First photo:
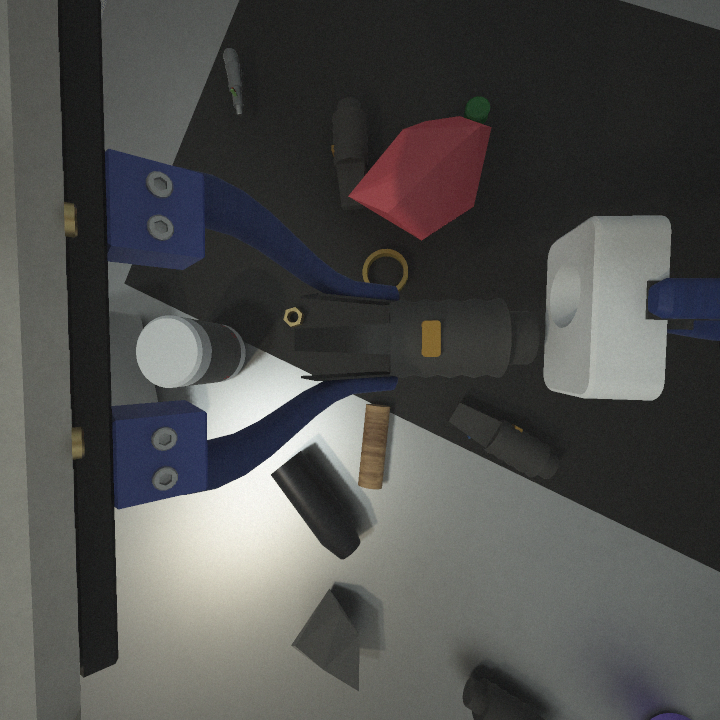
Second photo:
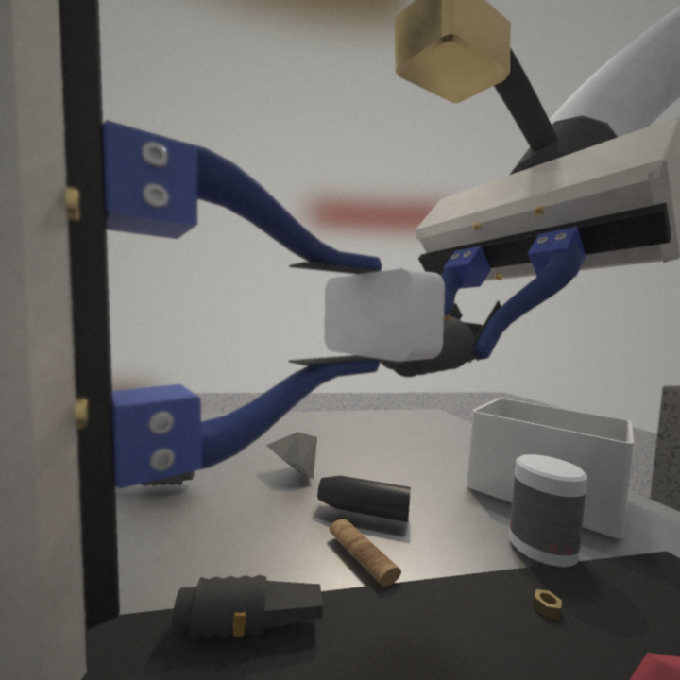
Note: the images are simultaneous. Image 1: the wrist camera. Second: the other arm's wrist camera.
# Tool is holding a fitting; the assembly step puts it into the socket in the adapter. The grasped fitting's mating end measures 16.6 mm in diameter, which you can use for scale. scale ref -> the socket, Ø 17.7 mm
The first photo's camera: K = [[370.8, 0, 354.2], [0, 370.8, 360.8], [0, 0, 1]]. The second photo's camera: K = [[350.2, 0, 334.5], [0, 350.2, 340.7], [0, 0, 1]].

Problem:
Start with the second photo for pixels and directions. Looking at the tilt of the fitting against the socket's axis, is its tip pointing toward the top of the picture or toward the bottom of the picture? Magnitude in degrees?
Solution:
down, 1 degree
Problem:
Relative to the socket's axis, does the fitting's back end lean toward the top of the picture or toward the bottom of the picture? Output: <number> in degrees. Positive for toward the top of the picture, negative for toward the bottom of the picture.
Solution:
1
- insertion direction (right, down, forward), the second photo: [-0.80, 0.03, -0.60]
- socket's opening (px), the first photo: [564, 295]
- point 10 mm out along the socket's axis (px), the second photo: [422, 319]
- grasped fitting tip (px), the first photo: [528, 337]
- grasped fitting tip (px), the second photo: [390, 349]
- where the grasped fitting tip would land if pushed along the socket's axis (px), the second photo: [381, 349]
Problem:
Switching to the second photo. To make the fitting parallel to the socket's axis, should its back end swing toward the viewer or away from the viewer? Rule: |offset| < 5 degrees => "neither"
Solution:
neither
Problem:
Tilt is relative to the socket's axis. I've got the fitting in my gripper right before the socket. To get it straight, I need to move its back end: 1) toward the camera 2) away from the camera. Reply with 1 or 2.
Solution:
1
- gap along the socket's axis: 4.7 mm
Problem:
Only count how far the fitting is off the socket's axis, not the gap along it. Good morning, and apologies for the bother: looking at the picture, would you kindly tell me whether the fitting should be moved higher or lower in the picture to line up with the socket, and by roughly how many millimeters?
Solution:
Higher, by 11.0 mm
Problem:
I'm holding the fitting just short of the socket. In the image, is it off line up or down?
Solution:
down
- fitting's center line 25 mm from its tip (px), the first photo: [446, 338]
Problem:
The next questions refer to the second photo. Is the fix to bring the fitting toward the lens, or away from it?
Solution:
Toward the lens, 12.1 mm.
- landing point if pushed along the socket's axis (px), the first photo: [544, 338]
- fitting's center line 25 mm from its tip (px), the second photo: [429, 345]
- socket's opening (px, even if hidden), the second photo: [404, 319]
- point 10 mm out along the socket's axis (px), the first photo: [526, 295]
